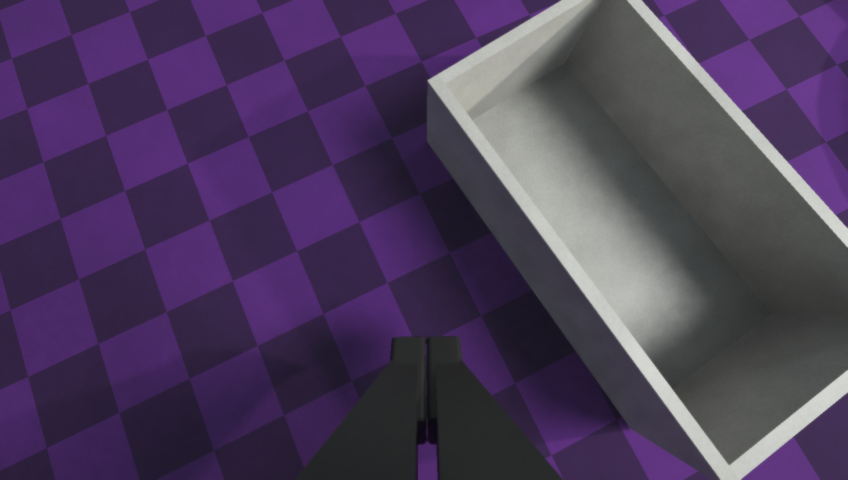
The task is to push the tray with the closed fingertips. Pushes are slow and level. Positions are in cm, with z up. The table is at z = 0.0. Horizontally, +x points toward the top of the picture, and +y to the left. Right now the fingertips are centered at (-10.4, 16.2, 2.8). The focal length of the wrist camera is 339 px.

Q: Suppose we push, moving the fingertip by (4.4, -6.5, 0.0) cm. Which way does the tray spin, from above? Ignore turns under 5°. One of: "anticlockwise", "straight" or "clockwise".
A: straight

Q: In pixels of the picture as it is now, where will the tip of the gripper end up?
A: (621, 209)

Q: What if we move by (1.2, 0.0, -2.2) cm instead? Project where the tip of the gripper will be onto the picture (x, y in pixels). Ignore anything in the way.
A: (425, 308)

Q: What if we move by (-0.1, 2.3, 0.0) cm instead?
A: (350, 351)
